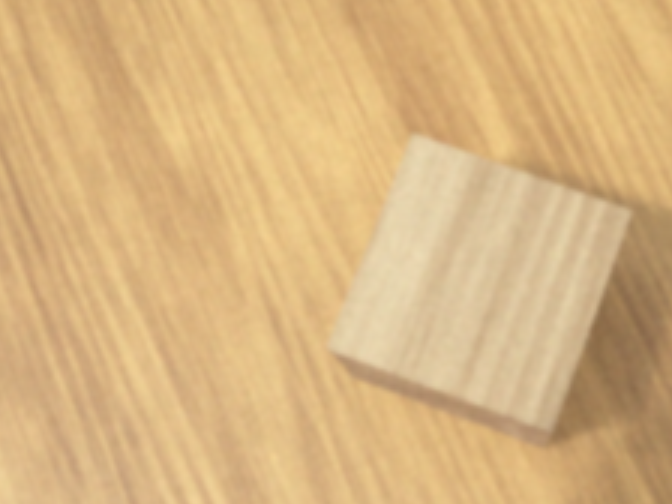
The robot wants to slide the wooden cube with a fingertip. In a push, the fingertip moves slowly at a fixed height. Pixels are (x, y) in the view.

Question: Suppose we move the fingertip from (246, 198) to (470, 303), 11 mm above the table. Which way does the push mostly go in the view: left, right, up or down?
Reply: right

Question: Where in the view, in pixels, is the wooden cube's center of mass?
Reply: (482, 301)

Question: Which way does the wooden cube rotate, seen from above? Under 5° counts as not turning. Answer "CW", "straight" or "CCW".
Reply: straight
